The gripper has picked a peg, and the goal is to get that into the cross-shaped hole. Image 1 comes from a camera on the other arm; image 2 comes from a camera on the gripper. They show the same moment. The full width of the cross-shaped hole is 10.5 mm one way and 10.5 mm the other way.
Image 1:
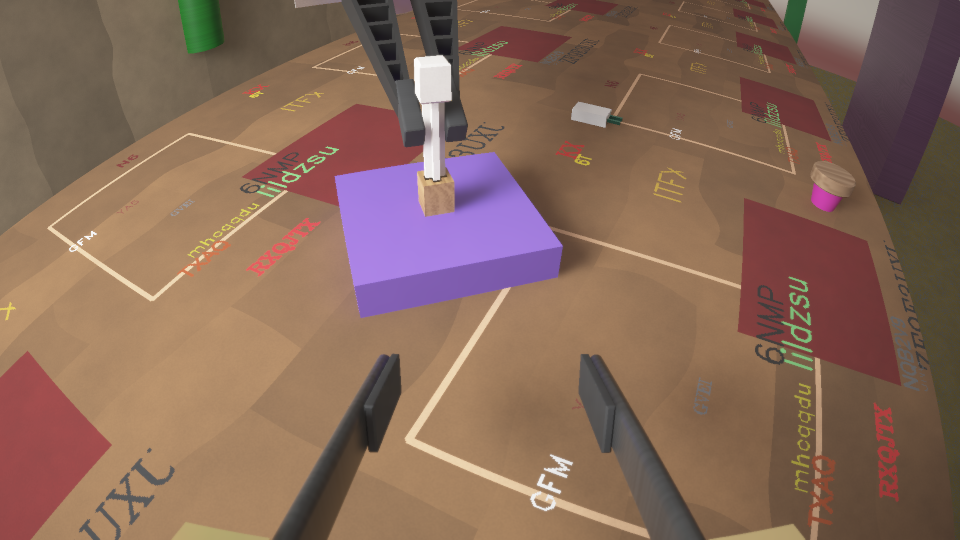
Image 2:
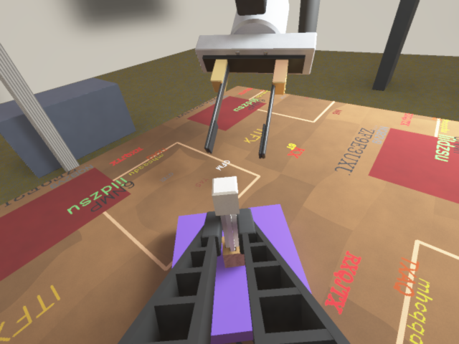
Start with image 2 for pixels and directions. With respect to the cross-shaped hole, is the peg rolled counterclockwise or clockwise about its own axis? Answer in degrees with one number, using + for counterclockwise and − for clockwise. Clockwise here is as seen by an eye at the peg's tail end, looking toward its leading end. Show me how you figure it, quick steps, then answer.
Across its leading end, its midline runs from (225, 245) to (239, 244)
Matched to the cross-shaped hole, that would run from (225, 246) to (239, 244)
So it's rolled about 2° clockwise
=> -2

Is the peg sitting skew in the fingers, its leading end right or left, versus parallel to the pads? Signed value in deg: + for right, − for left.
0

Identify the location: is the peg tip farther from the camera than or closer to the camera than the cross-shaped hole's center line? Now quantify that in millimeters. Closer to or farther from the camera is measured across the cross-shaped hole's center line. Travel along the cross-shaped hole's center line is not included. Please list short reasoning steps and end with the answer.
Image 2: leading end at (232, 245), cross-shaped hole at (232, 244)
Image 1: leading end at (434, 175), cross-shaped hole at (435, 176)
Let g be the gap along the axis, d the offset away from image 2's camera, and s the offset to the right in image 2
s ≈ 0.0 mm
In image 2 it looks -0.6 mm out along the axis: 0.54 g + 0.84 d = -0.6
In image 1 it looks 0.5 mm out along the axis: 0.86 g - 0.49 d - 0.13 s = 0.5
Solving: g = 0.1 mm, d = -0.8 mm
=> 0.8 mm closer

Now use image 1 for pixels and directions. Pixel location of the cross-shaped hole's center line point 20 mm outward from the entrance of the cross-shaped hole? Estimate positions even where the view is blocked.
(434, 137)

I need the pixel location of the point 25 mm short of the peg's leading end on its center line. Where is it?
(433, 125)

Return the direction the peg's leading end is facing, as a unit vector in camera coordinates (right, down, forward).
[-0.02, 0.76, 0.65]

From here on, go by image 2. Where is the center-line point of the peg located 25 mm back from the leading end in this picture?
(229, 221)

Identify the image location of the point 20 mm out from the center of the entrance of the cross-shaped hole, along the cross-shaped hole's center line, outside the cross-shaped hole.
(230, 225)

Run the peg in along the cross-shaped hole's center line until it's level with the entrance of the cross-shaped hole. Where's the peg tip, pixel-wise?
(232, 245)

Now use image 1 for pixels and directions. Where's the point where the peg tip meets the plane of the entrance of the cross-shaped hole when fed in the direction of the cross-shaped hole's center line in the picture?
(434, 175)
